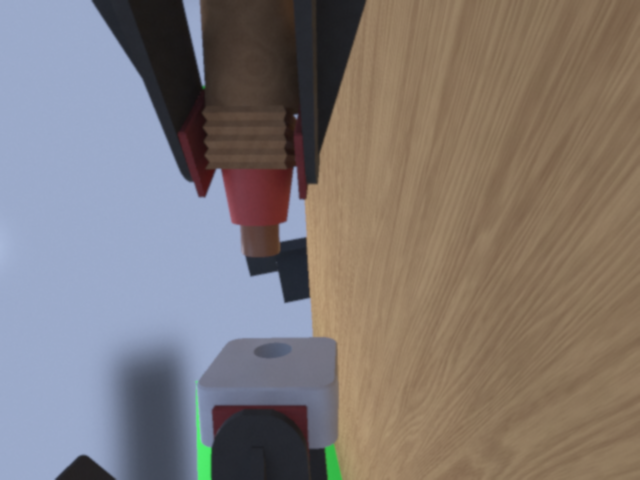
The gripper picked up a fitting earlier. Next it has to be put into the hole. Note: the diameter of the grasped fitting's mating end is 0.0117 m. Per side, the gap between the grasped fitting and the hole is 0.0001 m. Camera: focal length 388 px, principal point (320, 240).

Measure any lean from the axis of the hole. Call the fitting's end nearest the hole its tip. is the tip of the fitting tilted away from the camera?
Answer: yes
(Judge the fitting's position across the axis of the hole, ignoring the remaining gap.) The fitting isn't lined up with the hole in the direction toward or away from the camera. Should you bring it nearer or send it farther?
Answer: Nearer
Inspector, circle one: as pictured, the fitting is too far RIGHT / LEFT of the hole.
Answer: Left
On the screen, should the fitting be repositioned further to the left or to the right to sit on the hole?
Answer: It should be repositioned further to the right.
